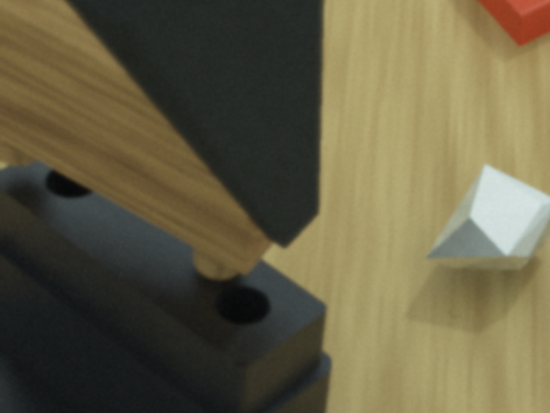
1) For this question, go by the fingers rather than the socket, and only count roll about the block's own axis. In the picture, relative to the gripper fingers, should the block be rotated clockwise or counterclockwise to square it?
It should be rotated clockwise.
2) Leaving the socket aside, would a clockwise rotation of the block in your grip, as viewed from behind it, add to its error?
No
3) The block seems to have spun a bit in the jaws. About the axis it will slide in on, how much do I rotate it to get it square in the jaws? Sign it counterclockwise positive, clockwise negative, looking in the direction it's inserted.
-10°
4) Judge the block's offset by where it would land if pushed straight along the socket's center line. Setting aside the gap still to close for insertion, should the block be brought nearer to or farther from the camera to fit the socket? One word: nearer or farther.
nearer
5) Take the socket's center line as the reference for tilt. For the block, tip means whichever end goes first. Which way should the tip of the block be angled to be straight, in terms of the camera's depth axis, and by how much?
Toward the camera, 8°
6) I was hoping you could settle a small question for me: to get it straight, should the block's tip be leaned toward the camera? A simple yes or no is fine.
Yes
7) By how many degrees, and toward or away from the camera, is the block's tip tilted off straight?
8 degrees, away from the camera.
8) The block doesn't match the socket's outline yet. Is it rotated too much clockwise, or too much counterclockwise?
It's rotated too much counterclockwise.
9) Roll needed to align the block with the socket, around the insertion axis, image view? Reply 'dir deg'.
cw 11
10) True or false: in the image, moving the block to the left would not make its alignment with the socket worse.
False
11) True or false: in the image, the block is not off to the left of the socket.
False
